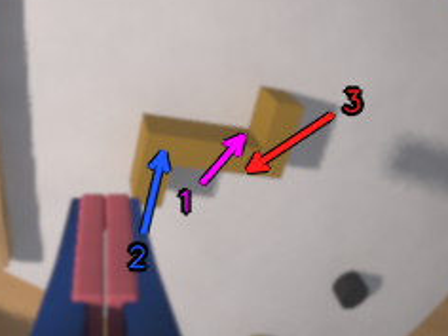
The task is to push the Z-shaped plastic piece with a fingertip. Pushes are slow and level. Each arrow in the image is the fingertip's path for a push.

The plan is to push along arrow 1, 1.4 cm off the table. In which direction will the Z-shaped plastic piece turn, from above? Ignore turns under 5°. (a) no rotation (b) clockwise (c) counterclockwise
c
